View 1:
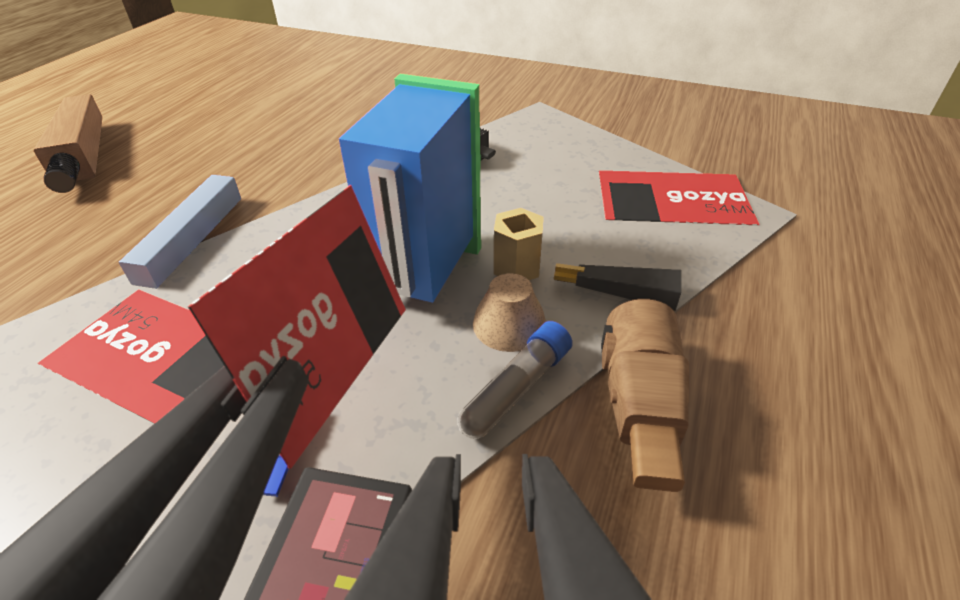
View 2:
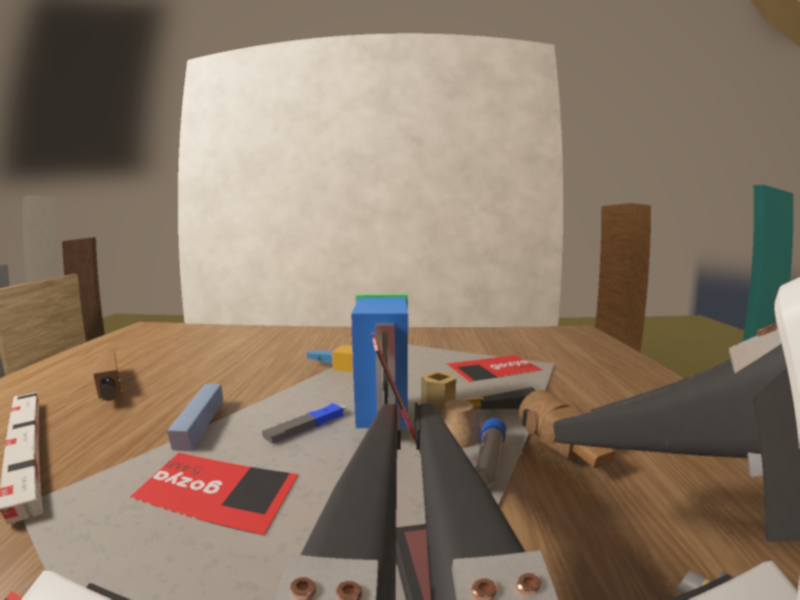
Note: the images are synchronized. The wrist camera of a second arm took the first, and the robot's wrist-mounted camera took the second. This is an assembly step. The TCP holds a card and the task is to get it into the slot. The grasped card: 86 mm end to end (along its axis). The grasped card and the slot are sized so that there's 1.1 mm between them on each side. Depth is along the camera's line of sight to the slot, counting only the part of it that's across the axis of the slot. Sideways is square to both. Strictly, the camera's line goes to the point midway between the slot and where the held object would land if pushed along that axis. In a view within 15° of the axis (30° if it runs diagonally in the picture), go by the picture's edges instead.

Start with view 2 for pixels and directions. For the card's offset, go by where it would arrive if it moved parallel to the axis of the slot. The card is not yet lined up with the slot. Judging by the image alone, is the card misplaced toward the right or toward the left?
Toward the right

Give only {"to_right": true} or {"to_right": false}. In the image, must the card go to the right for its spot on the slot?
{"to_right": false}

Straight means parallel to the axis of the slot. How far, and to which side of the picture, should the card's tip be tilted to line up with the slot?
3° to the right

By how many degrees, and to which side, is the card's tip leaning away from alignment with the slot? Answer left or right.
3 degrees, left

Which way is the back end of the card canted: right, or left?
It's canted right.

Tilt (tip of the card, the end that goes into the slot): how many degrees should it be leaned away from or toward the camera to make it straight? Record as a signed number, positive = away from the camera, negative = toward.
-11°

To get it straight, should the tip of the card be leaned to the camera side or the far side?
Lean it 11° to the camera side.

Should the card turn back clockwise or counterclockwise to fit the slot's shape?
clockwise

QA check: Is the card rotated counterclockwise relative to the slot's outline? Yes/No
Yes

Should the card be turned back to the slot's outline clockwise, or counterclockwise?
clockwise

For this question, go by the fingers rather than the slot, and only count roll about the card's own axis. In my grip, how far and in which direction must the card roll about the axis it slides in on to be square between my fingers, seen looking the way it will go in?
23° clockwise

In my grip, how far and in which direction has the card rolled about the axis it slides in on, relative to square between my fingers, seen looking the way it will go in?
23° counterclockwise

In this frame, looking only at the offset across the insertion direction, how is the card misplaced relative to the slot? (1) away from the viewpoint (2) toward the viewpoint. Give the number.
2

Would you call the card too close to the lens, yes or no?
Yes

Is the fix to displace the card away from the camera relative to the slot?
Yes
